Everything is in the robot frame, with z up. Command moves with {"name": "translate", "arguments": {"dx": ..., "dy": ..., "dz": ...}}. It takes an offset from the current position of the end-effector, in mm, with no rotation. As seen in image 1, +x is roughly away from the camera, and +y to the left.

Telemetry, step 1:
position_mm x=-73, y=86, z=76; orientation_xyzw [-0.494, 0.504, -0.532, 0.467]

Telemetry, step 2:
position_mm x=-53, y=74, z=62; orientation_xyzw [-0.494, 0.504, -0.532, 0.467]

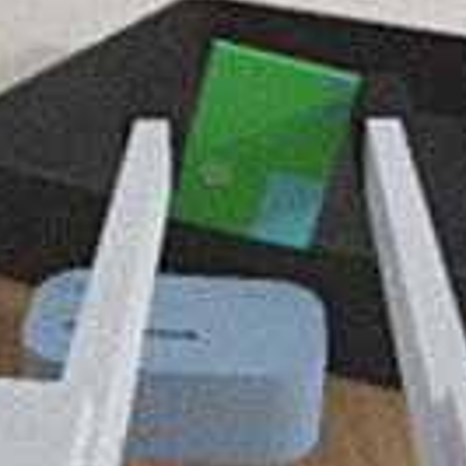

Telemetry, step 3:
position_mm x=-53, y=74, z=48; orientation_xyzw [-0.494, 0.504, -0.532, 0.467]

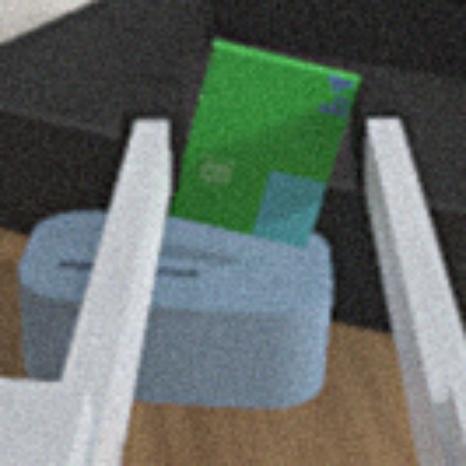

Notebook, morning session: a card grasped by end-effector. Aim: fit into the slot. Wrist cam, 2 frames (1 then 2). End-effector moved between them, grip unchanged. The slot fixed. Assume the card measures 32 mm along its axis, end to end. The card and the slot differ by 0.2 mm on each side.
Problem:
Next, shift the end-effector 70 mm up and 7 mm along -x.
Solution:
{"name": "translate", "arguments": {"dx": -7, "dy": 0, "dz": 70}}
